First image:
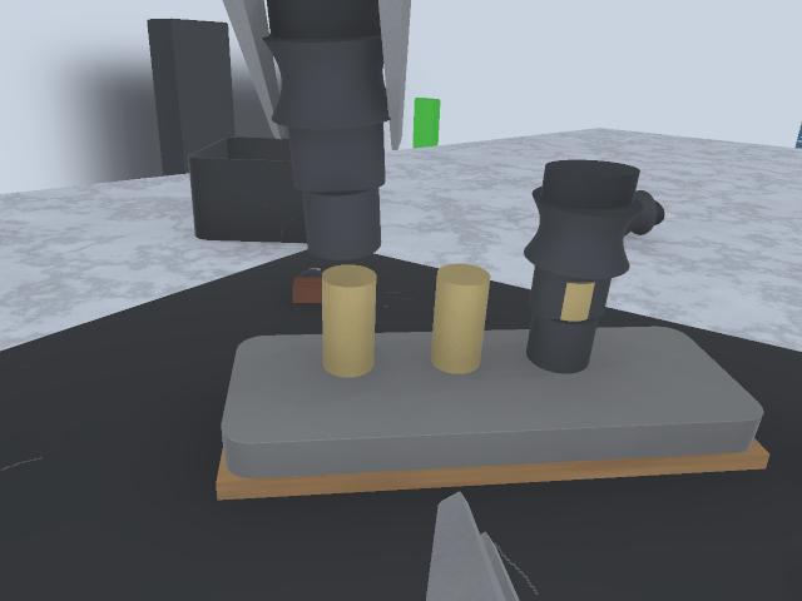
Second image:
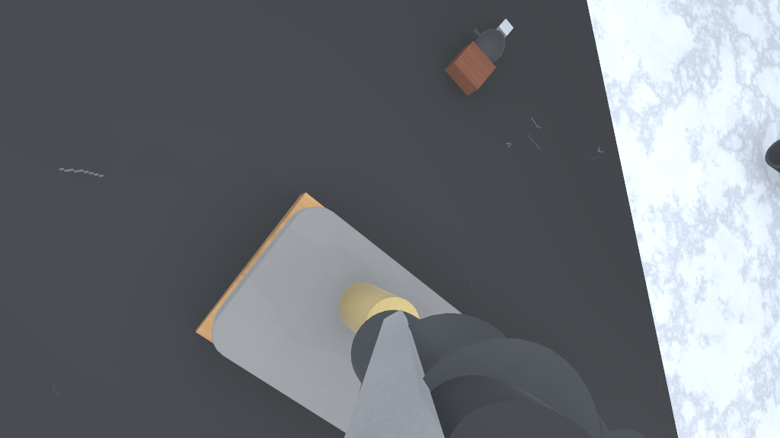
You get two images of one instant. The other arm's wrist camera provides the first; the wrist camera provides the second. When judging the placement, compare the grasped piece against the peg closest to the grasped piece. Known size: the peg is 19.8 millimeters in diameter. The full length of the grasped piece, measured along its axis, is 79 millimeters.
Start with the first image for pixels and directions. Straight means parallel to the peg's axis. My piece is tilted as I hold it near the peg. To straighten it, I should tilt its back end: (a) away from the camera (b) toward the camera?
a

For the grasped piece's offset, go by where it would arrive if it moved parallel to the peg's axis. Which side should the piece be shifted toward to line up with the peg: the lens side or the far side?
the far side

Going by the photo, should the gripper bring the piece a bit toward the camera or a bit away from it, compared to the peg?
A bit away from the camera, 6.6 mm.

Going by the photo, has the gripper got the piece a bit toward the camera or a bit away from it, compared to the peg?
A bit toward the camera, 6.6 mm.

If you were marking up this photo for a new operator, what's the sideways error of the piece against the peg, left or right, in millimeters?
Left, 1.7 mm

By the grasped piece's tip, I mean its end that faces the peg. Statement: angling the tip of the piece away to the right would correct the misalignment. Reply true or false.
false

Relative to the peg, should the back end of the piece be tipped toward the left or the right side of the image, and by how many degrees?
Toward the right side, 4 degrees
